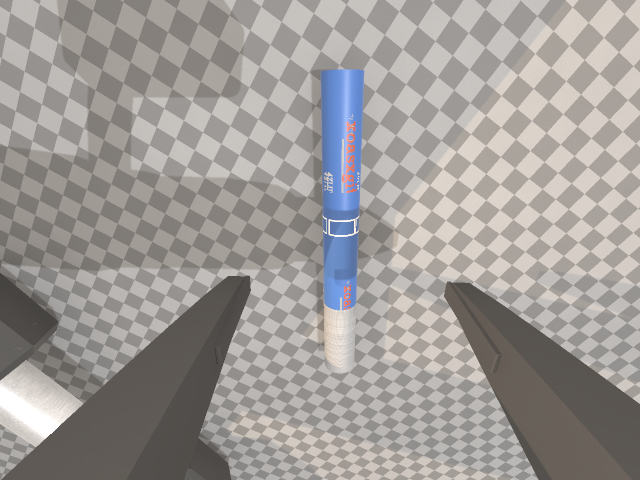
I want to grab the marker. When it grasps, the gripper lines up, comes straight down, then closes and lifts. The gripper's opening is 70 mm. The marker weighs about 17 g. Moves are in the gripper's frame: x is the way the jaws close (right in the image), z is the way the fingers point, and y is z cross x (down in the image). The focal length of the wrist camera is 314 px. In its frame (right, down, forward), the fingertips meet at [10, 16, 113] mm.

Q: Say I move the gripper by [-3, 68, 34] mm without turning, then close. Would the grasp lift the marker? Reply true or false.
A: true

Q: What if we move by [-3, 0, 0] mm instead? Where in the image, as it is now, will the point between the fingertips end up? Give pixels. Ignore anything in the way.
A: [338, 285]
